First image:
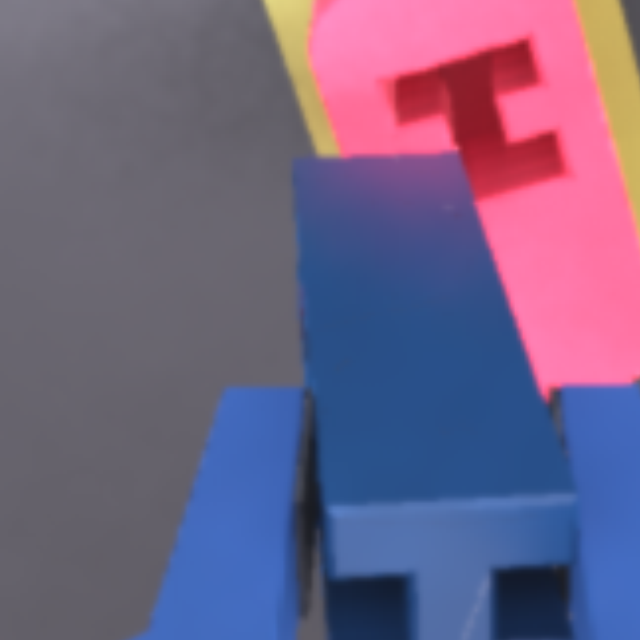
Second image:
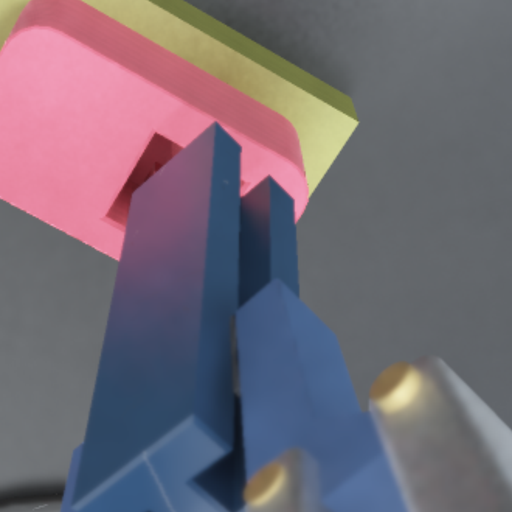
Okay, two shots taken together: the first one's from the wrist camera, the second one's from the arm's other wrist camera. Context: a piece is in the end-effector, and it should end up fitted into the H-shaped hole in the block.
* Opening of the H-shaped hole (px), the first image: (476, 130)
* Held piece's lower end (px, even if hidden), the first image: (376, 230)
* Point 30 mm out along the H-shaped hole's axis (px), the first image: (488, 217)
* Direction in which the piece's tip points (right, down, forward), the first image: [-0.08, -0.39, 0.92]
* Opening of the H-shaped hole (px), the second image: (174, 200)
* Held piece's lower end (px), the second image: (213, 194)
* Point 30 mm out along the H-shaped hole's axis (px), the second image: (170, 267)
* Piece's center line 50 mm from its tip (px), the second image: (202, 354)
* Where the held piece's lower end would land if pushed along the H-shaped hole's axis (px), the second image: (212, 144)
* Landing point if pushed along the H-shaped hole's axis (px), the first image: (376, 156)

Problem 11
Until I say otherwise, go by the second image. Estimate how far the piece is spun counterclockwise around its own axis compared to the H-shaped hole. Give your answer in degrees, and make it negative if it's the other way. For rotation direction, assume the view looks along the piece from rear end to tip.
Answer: -16

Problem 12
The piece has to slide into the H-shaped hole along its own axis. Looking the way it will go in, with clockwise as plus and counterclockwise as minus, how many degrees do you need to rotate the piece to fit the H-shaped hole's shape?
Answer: -16°

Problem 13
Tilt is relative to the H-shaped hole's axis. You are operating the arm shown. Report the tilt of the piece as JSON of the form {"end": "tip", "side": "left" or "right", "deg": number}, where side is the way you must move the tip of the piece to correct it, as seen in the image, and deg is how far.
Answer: {"end": "tip", "side": "left", "deg": 2}

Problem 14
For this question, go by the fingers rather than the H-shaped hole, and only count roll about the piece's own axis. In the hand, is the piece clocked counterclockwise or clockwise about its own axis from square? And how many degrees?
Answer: 0°

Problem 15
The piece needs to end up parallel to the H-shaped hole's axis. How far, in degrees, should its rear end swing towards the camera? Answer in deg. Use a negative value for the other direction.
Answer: 4

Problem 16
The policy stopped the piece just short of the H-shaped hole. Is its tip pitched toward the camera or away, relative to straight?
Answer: Its tip is pitched toward the camera.

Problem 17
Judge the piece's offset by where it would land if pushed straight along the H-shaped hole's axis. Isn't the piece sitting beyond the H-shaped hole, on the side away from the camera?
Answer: No

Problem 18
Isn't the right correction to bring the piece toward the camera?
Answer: No
